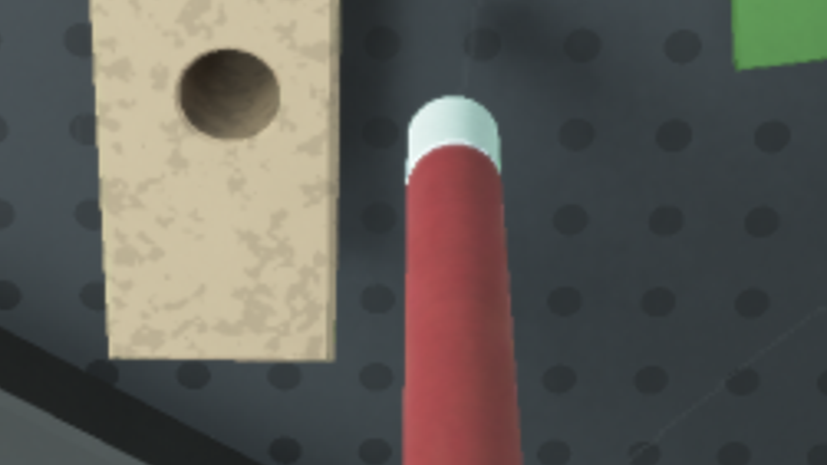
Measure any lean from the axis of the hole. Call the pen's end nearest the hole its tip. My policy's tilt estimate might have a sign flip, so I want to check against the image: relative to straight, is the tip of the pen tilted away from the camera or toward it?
The tip is tilted away from the camera.
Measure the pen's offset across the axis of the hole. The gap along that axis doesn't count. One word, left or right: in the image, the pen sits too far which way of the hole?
right
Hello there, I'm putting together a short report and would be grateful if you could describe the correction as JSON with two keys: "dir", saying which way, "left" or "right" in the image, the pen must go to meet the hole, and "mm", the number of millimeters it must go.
{"dir": "left", "mm": 25}
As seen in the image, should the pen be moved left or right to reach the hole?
Left
